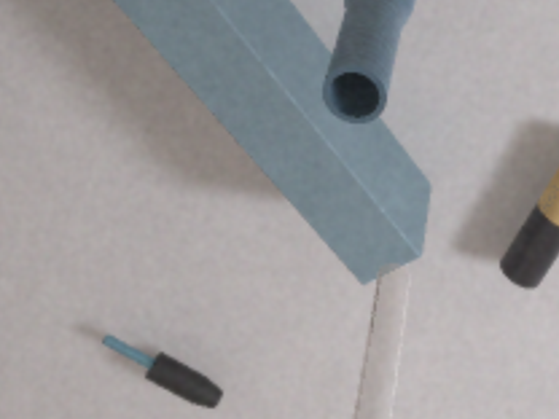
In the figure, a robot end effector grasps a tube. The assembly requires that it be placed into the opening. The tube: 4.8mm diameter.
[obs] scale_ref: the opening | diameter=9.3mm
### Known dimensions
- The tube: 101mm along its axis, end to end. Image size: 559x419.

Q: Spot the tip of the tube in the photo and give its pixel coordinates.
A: [394, 276]
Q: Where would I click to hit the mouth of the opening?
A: [354, 95]
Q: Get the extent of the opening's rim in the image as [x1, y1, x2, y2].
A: [329, 72, 379, 117]
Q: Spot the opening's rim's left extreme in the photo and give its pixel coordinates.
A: [329, 89]
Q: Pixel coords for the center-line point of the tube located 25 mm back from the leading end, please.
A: [376, 391]
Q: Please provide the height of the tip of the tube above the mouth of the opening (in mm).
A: 55 mm
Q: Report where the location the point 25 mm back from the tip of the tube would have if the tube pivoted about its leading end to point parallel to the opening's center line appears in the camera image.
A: [375, 390]
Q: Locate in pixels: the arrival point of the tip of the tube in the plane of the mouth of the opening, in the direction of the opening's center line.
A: [422, 96]
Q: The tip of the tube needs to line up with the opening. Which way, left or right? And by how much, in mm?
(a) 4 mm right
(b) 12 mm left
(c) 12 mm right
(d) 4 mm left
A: b
